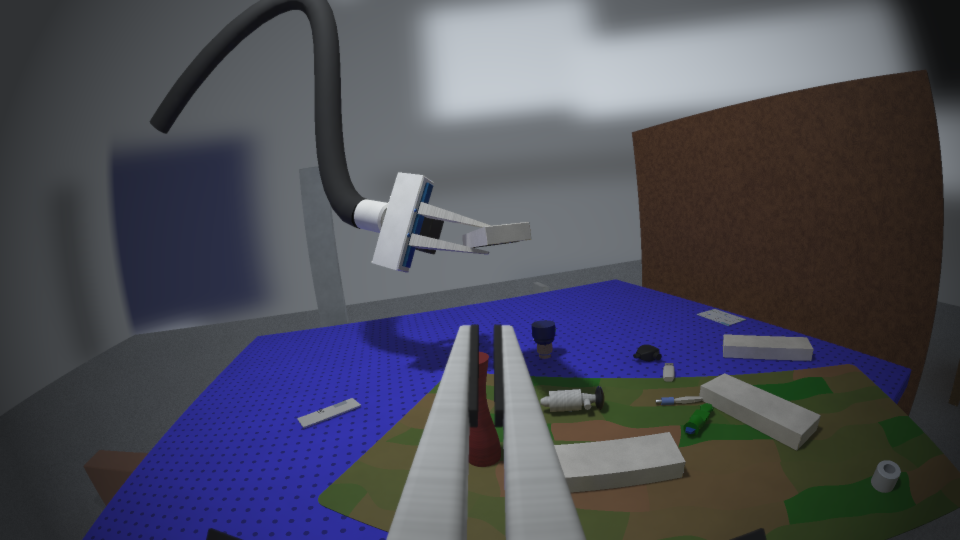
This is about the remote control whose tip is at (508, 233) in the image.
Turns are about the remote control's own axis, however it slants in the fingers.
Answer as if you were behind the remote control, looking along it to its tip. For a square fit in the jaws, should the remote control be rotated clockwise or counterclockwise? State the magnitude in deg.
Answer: counterclockwise, 23 deg

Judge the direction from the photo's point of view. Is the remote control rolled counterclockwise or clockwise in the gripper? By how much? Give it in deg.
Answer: counterclockwise, 23 deg

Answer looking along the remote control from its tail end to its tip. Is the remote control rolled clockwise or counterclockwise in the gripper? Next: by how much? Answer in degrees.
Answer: clockwise, 23 deg

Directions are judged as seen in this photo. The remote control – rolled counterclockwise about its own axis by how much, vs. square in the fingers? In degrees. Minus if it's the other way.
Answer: 23

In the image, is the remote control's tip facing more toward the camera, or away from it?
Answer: toward
